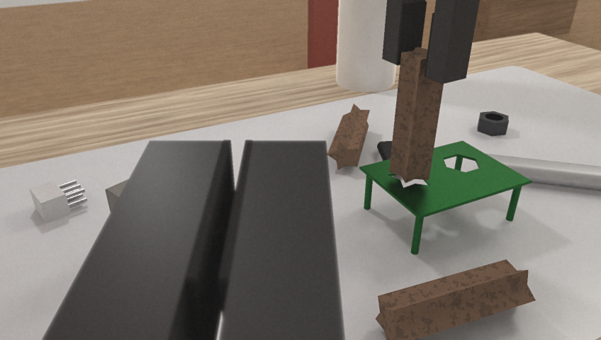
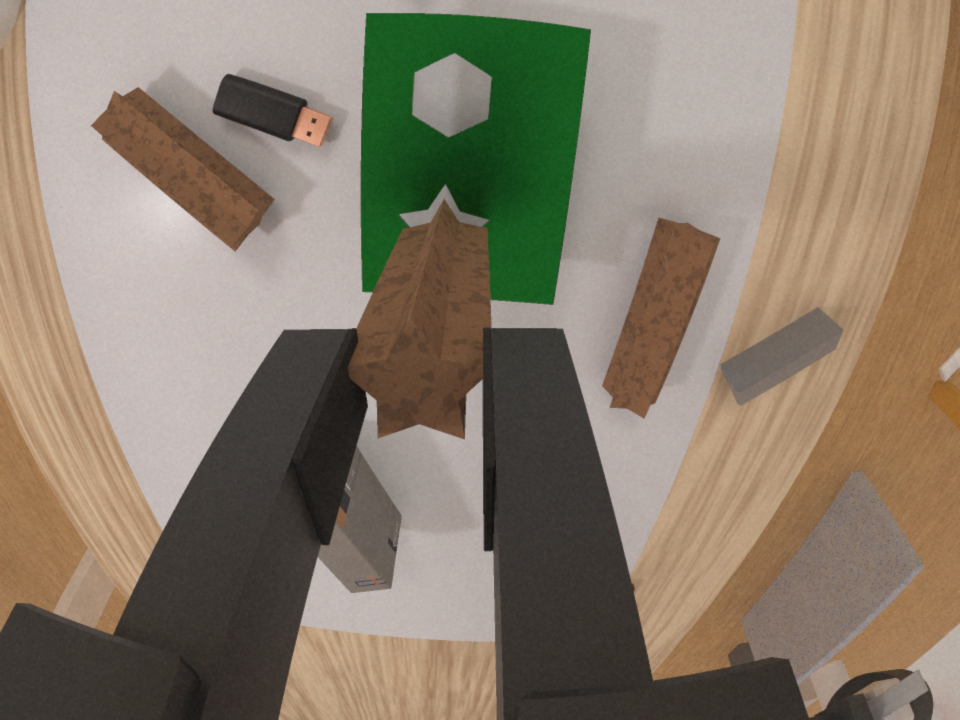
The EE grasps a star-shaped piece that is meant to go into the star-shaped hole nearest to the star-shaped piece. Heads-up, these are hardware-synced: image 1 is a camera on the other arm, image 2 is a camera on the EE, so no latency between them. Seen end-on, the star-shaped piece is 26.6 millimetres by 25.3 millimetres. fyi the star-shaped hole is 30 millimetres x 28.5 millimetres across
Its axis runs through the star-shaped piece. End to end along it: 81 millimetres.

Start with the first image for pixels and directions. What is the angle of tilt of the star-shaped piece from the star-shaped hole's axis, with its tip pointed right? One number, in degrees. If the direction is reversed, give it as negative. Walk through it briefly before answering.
Tip at (410, 173)
50 mm back along its center line: (419, 103)
If it were straight, that would be at (419, 103)
The difference has a component of 0.0 px right
At about 1.66 px/mm, that's 0.0 / 1.66 = 0.0 mm
Its back end leans asin(0.0 / 50) = 0° that way
Answer: 0
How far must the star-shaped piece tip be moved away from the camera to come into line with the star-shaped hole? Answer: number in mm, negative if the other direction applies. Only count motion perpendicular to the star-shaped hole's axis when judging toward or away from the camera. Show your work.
The first image: tip at (410, 173), star-shaped hole at (410, 176)
The second image: tip at (445, 240), star-shaped hole at (442, 231)
Let g be the gap along the axis, d the offset away from the first image's camera, and s the offset to the right in the first image
s ≈ -0.7 mm
In the first image it looks 2.3 mm out along the axis: 0.87 g + 0.5 d = 2.3
In the second image it looks 1.5 mm across the axis (right is positive): -0.86 d + 0.51 s = 1.5
Solving: g = 3.9 mm, d = -2.2 mm
Answer: 2.2
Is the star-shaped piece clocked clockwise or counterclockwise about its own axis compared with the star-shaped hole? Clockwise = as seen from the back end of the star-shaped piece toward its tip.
counterclockwise
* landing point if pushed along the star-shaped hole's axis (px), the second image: (446, 237)
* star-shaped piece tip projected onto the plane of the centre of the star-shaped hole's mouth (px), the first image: (409, 178)
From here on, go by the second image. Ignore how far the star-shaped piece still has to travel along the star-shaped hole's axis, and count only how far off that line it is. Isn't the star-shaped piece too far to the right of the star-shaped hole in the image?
Yes
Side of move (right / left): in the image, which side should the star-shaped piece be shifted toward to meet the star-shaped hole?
Left
